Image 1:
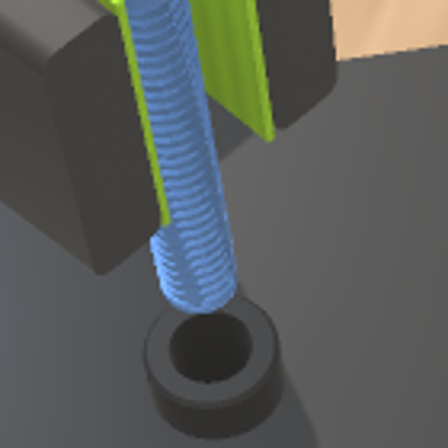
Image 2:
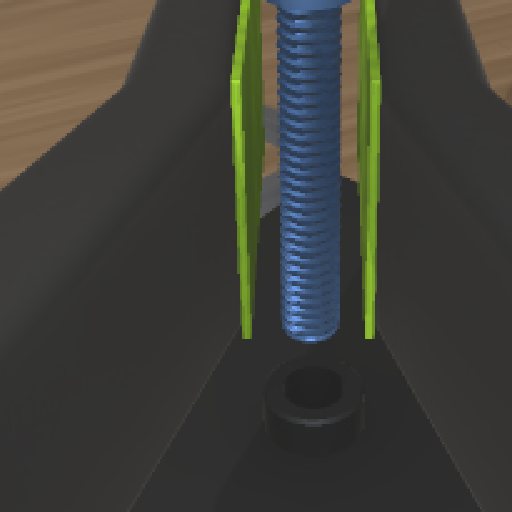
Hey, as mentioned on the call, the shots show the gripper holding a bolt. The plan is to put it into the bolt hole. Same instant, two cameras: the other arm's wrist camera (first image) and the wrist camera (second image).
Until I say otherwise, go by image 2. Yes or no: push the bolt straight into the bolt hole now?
Yes. It's lined up and straight, so slide it straight in.
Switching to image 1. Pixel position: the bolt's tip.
(200, 283)
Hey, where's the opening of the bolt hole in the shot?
(210, 347)
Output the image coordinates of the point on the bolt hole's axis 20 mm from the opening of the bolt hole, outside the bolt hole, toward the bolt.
(180, 200)
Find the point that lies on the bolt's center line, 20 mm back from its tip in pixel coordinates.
(167, 125)
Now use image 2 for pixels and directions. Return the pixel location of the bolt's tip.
(310, 325)
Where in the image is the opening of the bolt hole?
(313, 387)
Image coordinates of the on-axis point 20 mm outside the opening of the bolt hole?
(312, 237)
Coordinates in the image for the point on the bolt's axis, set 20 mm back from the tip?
(309, 162)
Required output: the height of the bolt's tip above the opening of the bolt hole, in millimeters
8.8
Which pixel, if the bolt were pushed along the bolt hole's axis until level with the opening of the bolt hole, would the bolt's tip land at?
(311, 387)
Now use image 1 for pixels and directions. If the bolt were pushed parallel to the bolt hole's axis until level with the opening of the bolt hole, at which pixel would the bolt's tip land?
(212, 344)
